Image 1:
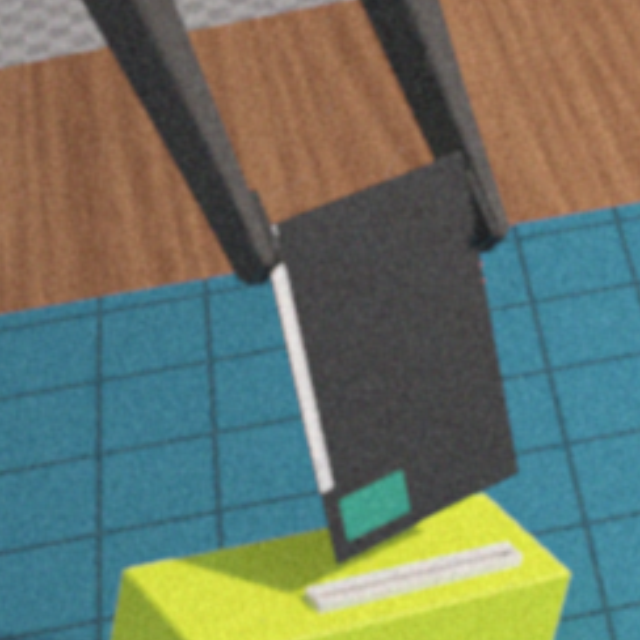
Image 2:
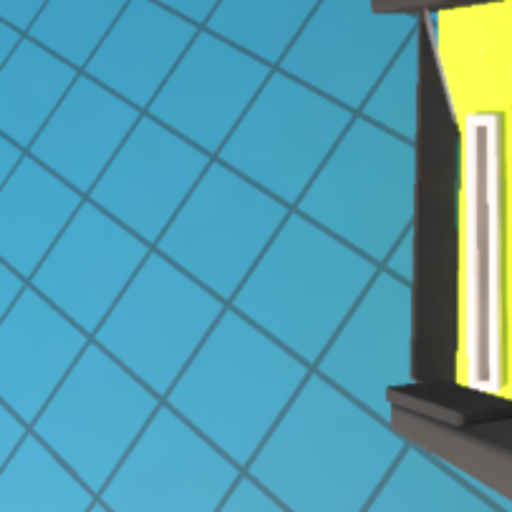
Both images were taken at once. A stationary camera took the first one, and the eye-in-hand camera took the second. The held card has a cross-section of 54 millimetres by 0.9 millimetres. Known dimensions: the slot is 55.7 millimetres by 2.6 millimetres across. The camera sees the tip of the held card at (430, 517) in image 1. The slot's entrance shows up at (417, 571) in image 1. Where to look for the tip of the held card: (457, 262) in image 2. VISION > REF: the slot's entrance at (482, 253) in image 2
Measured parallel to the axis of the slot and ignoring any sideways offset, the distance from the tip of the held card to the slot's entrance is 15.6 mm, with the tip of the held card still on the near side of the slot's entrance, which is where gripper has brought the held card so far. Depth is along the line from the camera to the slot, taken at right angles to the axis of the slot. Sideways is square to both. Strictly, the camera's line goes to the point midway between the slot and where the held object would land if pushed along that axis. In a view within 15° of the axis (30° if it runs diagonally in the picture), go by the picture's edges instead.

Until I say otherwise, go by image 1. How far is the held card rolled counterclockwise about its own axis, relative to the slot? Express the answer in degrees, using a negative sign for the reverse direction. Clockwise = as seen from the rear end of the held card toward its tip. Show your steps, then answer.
Across its tip, its midline runs from (341, 563) to (514, 475)
Matched to the slot, that would run from (340, 562) to (515, 476)
So it's rolled about 2° counterclockwise
Answer: 2

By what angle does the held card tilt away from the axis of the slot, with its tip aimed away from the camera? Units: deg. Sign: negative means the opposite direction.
-2

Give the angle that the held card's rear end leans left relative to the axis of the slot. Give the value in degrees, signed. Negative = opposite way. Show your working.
Tip at (430, 517)
50 mm back along its center line: (393, 331)
If it were straight, that would be at (473, 338)
The difference has a component of 79.9 px left
At about 4.35 px/mm, that's 79.9 / 4.35 = 18.4 mm
Its rear end leans asin(18.4 / 50) = 22° that way, so its tip points right
Answer: 22
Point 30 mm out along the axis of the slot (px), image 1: (442, 467)
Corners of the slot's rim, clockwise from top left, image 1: (316, 591), (505, 547), (511, 552), (322, 597)
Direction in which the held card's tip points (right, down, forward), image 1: [0.11, 0.91, 0.40]
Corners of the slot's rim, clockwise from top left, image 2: (475, 124), (487, 124), (489, 382), (477, 380)
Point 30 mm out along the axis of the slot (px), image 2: (432, 270)
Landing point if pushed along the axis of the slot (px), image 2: (482, 253)
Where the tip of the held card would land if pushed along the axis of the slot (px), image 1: (417, 571)
